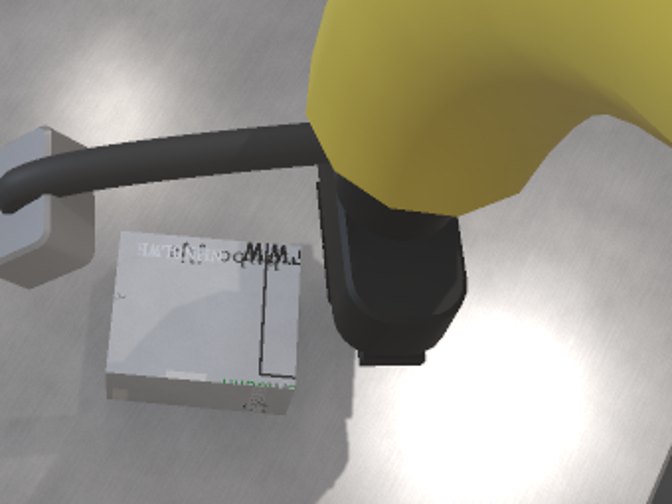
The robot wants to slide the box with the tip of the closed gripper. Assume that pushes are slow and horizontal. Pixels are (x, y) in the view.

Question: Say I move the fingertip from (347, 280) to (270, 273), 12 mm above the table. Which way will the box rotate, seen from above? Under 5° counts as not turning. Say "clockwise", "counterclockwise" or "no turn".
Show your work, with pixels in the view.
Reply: In the view, it goes mostly left.
The center of mass is at (203, 323).
The push's line passes above the center of mass.
Pushing left, above the center of mass, turns it counterclockwise.
Answer: counterclockwise
